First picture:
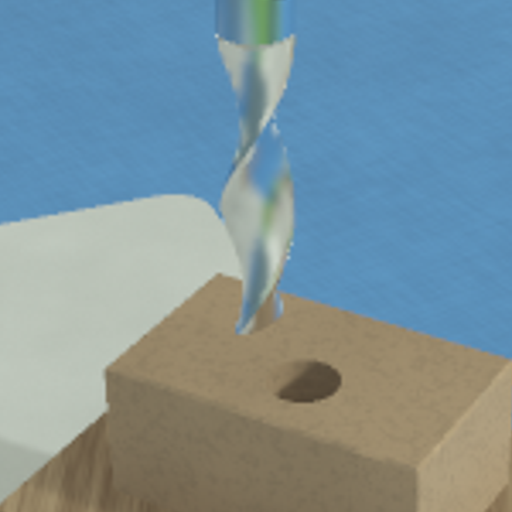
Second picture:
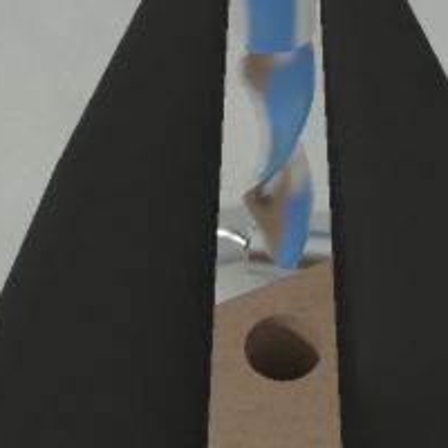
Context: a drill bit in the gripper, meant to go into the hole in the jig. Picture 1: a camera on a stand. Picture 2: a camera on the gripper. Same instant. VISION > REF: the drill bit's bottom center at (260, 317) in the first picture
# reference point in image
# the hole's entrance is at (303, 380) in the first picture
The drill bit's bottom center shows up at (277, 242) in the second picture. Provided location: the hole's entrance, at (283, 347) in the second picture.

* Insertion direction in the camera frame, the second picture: [0.00, 0.74, 0.67]

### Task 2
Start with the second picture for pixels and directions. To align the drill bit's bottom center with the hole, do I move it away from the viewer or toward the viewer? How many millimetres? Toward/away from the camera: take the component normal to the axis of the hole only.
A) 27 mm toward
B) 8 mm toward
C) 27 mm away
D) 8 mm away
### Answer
B

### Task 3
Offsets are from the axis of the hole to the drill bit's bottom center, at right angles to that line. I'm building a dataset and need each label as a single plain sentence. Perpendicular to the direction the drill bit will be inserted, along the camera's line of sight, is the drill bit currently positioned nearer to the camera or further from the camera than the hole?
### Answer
It is positioned further from the camera.
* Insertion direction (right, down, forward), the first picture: [0.02, 0.83, 0.55]
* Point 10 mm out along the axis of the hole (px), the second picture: (283, 307)
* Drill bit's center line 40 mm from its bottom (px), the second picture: (275, 51)
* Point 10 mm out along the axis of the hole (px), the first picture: (302, 325)
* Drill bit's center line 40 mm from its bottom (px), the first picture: (255, 64)
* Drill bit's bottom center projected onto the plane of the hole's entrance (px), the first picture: (262, 400)
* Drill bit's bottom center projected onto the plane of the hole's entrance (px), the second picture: (277, 301)
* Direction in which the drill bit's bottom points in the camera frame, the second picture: [0.01, 0.74, 0.67]
